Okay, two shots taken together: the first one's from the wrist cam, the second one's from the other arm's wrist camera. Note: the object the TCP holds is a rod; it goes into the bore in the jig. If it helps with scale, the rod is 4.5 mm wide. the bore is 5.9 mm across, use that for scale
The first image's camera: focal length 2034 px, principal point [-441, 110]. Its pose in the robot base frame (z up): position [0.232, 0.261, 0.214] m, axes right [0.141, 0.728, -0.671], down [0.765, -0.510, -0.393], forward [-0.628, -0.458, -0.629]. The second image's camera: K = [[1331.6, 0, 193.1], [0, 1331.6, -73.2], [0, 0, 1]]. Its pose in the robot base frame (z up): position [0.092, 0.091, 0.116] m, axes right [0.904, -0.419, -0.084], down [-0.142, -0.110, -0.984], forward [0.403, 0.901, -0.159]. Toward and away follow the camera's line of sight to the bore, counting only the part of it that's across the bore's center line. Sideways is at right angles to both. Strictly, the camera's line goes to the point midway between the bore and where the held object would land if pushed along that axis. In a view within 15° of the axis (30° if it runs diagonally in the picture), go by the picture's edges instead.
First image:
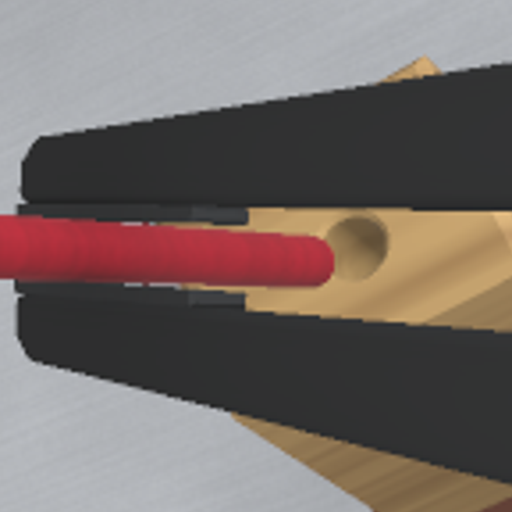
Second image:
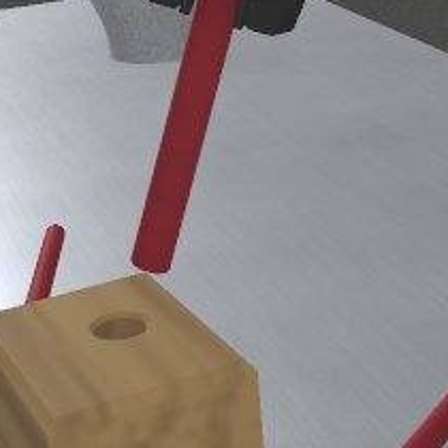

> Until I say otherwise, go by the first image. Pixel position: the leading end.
[309, 261]

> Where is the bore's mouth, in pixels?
[350, 246]

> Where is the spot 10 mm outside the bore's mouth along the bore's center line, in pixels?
[300, 204]

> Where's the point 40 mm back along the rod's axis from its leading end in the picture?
[46, 249]

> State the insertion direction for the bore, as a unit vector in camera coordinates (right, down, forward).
[0.67, 0.39, 0.63]

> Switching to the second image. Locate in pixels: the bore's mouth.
[119, 325]

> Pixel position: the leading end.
[150, 263]

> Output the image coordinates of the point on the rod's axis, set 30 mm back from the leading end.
[216, 9]

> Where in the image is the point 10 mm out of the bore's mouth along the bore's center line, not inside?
[111, 240]

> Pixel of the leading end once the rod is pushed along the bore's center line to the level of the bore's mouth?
[156, 323]

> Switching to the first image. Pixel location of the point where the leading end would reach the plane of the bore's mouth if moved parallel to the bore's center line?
[345, 290]

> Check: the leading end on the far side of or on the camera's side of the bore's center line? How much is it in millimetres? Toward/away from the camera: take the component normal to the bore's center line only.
Camera's side, 2.5 mm

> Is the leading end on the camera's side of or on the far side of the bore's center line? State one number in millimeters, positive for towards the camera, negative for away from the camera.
2.5

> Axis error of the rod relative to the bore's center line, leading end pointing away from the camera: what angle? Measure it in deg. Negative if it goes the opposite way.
11

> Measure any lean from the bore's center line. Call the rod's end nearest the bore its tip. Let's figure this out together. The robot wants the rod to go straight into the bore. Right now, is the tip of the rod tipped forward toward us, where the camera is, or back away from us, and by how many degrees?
Back away from us, 11 degrees.

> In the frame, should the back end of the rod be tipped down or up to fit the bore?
up

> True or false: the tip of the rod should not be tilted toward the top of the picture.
True

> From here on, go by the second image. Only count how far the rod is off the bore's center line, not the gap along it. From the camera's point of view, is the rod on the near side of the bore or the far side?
The near side.
